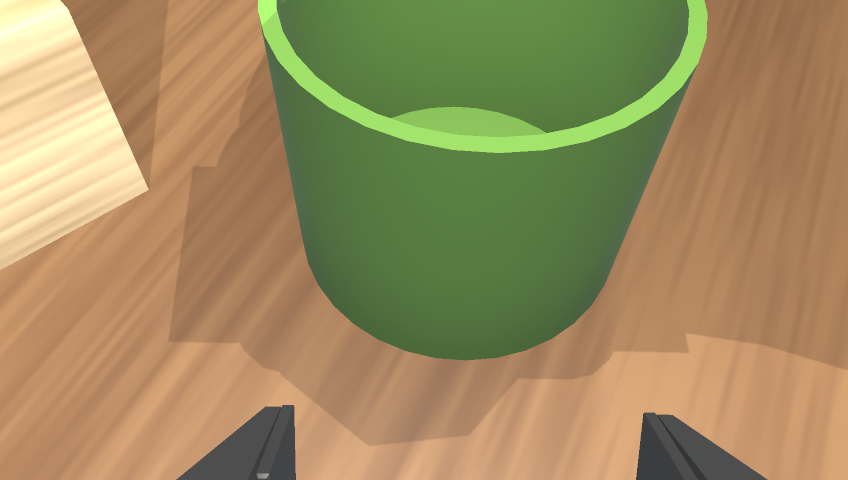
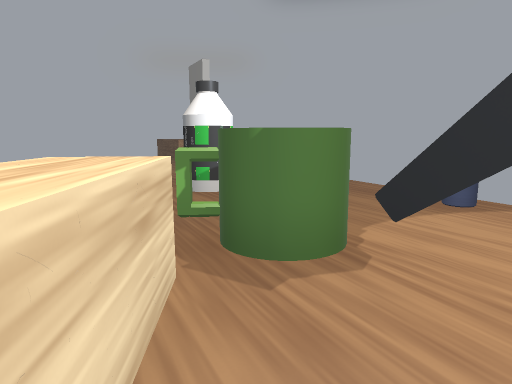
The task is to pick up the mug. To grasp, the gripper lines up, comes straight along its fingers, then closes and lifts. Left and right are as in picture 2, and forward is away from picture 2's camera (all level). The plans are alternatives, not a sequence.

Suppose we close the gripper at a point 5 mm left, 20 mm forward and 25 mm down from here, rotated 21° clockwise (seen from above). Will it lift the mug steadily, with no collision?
No.

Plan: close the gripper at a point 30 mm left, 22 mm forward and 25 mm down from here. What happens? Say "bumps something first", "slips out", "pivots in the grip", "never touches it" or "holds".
slips out

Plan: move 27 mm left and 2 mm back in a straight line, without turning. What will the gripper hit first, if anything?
Nothing

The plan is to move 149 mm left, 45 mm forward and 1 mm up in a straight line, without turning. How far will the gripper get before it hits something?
About 37 mm

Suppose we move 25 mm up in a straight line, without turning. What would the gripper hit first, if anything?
Nothing

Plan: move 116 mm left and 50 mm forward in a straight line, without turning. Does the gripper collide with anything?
Yes

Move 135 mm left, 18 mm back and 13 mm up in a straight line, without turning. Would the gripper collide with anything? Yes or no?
Yes
